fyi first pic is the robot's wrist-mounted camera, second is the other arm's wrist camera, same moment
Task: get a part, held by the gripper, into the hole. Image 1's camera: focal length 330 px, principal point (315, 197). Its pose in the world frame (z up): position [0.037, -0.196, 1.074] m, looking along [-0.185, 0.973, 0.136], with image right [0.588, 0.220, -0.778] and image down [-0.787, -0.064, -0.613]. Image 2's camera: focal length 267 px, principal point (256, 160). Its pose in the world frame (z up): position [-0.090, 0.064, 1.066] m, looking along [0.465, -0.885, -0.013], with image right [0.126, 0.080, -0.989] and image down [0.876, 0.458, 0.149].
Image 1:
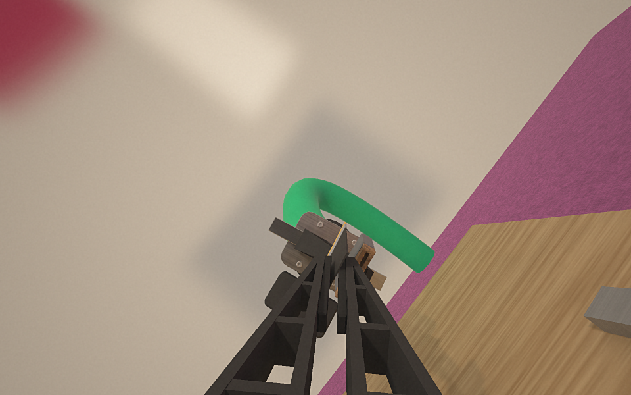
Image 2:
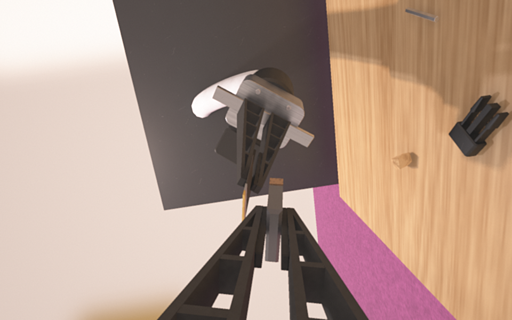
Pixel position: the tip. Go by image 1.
(334, 244)

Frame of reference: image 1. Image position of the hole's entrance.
(354, 275)

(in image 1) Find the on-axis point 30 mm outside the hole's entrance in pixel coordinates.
(358, 306)

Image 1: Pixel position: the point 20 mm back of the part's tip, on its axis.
(333, 259)

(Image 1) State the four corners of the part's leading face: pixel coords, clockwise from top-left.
(344, 221), (346, 222), (323, 266), (322, 265)

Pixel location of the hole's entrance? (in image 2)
(275, 203)

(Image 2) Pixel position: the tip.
(242, 214)

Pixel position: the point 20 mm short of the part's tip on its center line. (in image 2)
(247, 191)

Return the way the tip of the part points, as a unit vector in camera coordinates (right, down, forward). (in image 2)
[-0.10, 0.48, -0.87]

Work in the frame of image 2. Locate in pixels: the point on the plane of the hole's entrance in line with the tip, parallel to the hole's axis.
(242, 214)

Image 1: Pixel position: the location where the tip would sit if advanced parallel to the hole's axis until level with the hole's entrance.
(334, 244)

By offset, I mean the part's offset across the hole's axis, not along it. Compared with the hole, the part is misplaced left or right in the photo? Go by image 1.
Left

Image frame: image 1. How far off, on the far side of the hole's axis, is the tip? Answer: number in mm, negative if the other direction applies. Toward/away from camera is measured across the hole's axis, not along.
-15

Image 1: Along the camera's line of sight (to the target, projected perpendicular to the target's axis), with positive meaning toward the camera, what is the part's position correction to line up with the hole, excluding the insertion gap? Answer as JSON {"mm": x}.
{"mm": -15}

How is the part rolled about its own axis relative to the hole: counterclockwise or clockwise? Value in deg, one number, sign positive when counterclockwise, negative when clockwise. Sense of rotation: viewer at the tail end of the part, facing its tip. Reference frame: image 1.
2

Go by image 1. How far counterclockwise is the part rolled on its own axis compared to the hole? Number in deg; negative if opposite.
2

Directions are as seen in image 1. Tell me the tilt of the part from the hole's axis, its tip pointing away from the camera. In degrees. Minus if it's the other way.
0

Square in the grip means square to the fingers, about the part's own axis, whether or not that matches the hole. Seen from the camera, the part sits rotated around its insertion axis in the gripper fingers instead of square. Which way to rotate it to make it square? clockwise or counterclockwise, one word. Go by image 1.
counterclockwise
